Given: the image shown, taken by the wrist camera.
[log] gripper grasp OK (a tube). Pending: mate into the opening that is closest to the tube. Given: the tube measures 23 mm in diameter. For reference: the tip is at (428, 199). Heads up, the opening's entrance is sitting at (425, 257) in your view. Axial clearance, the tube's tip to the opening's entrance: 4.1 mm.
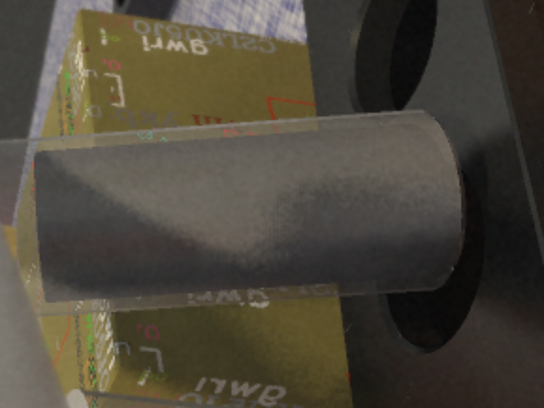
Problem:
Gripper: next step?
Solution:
Swing the tube's rear end 12° toward the top of the picture and 7° toward the viewer, pivoting on its tip. Shift the tube 0.75 cm toward the bottom of the picture and 0.58 cm away from the viewer. Then guide it straight in.

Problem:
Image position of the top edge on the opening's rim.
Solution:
(439, 167)

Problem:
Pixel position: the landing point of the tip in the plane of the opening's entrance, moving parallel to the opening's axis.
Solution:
(459, 203)

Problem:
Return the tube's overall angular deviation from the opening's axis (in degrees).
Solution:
14
